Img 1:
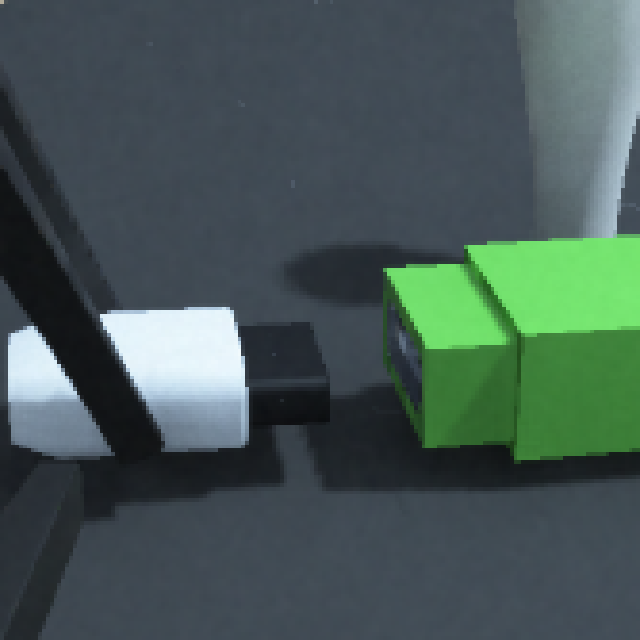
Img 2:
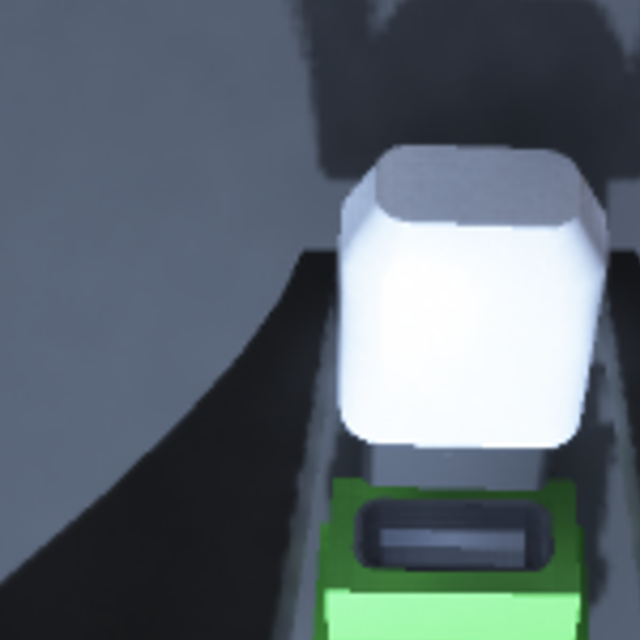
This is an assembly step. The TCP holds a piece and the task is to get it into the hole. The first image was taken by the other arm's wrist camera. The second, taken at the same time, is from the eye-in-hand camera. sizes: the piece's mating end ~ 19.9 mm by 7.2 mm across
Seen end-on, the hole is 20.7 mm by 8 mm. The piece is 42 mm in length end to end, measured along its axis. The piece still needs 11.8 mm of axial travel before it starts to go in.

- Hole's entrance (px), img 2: [453, 534]
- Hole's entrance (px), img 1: [403, 355]
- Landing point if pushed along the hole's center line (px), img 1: [403, 364]
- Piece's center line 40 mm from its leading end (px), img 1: [23, 388]
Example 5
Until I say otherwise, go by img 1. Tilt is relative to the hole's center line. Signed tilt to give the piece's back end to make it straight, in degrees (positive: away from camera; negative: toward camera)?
-2°
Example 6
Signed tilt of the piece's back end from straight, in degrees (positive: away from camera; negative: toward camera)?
+2°
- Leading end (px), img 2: [455, 461]
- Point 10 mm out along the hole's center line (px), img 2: [455, 482]
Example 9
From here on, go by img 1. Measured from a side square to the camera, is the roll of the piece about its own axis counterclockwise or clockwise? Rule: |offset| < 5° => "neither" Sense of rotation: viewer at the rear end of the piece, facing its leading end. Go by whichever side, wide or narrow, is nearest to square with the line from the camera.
Clockwise
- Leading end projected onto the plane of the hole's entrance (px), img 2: [453, 523]
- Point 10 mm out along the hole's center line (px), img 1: [332, 360]
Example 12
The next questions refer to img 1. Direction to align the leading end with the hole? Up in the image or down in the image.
Up
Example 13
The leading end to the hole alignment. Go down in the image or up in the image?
Up
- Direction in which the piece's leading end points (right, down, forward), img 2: [-0.06, 0.69, 0.72]
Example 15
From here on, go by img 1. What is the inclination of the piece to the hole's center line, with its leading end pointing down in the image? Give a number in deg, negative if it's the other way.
+1
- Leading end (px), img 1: [319, 371]
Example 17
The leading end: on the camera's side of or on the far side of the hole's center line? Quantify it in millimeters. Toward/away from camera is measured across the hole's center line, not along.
Far side, 0.6 mm
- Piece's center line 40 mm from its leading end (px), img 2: [477, 198]
